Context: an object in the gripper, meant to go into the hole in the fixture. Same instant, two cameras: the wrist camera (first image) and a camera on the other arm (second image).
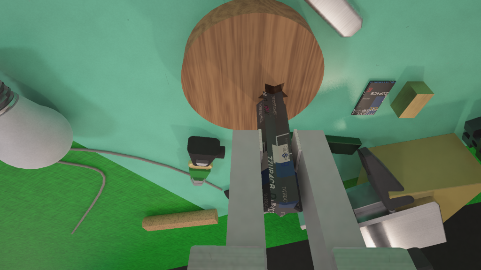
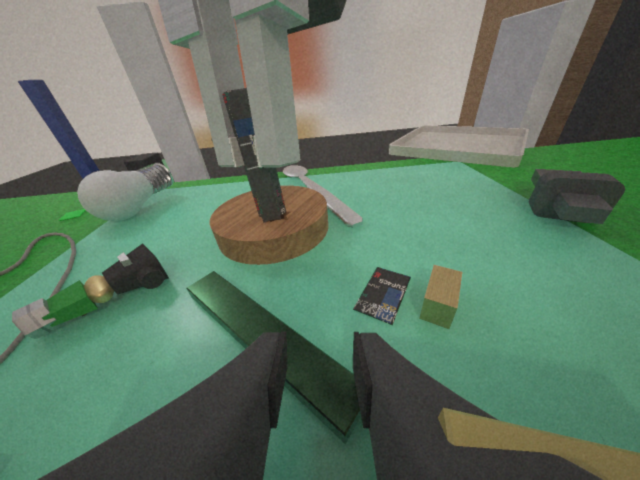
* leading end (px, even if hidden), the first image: [271, 100]
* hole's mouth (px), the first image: [273, 93]
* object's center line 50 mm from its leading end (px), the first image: [278, 166]
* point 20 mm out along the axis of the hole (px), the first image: [278, 116]
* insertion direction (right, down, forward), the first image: [-0.06, -0.77, 0.64]
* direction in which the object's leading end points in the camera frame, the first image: [0.02, -0.76, 0.65]
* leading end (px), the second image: [272, 216]
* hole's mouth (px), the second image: [278, 215]
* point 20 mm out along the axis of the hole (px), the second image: [272, 187]
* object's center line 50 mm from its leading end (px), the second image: [251, 137]
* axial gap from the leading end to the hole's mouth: 0.0011 m
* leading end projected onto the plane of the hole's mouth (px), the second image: [273, 218]
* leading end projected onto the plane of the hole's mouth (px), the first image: [271, 99]
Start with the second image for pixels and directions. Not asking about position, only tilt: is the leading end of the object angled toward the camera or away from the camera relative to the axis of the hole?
toward
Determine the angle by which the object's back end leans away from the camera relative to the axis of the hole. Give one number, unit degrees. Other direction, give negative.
3
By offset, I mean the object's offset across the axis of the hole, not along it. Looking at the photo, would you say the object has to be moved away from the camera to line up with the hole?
Yes
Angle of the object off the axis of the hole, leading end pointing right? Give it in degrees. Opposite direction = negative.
2
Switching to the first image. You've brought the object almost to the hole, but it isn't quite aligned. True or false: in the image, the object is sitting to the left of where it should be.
True
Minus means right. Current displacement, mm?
2.2 mm
